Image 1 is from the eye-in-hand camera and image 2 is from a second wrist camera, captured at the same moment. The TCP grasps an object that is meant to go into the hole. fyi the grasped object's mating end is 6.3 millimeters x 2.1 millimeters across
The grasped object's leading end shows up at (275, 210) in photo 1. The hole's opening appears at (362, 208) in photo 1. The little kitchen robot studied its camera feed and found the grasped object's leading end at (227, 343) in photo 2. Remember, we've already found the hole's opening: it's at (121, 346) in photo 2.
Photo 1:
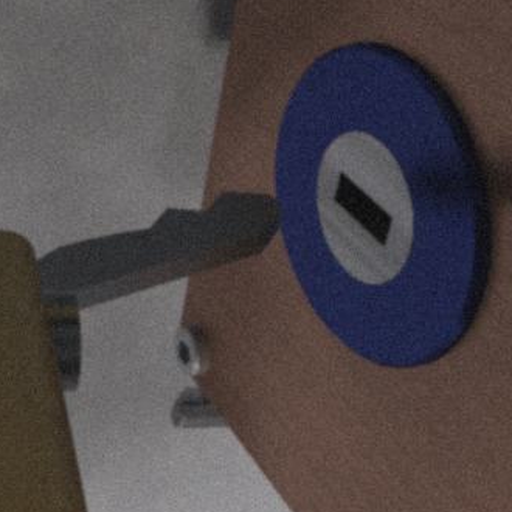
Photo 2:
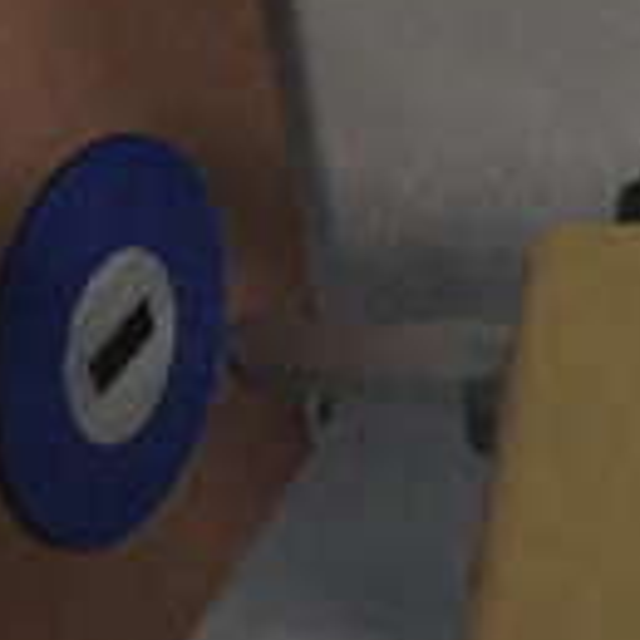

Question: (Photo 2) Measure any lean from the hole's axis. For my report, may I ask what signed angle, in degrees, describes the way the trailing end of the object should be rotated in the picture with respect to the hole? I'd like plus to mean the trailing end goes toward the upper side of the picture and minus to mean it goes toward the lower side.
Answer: -6°
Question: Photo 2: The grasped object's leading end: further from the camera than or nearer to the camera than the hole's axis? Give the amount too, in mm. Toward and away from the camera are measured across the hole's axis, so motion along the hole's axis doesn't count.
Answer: 1 mm further
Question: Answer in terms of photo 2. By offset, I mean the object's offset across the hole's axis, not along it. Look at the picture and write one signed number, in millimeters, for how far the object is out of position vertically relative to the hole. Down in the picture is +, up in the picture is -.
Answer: -2 mm
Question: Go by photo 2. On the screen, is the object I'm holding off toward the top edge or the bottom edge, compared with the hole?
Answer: top
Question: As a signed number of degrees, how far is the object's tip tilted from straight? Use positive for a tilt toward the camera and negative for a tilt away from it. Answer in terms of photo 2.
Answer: -5°
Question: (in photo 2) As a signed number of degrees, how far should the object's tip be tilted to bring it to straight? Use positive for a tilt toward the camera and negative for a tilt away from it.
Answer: +5°
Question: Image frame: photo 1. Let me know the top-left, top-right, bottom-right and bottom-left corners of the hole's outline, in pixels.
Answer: (341, 170), (393, 217), (384, 247), (334, 199)
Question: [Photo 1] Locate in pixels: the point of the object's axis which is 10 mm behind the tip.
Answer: (160, 246)
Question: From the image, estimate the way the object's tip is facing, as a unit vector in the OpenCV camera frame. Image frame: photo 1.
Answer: [0.94, -0.28, 0.17]
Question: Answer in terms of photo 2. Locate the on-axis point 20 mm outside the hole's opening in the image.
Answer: (410, 405)
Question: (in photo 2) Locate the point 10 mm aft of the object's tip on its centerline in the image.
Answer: (368, 352)
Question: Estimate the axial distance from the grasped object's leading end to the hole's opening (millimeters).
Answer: 7
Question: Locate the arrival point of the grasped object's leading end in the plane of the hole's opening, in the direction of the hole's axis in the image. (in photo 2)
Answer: (137, 325)
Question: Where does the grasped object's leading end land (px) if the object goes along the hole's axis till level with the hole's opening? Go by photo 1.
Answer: (348, 197)
